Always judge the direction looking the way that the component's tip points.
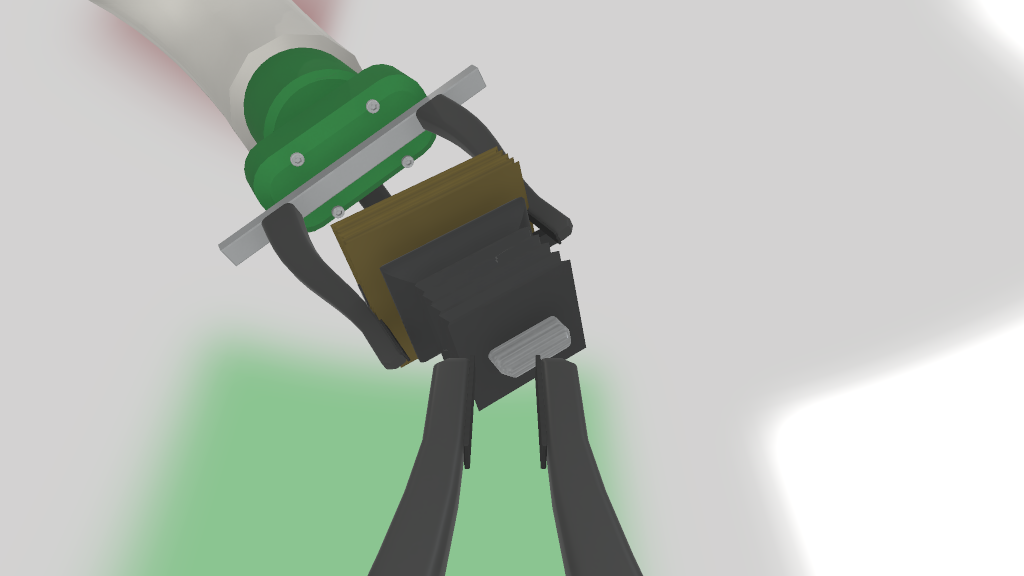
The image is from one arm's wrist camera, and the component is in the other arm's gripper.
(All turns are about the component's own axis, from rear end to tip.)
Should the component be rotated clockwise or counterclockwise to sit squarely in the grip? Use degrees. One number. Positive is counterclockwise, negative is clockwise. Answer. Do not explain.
-12.1
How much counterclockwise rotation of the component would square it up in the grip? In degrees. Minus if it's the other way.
-12.1
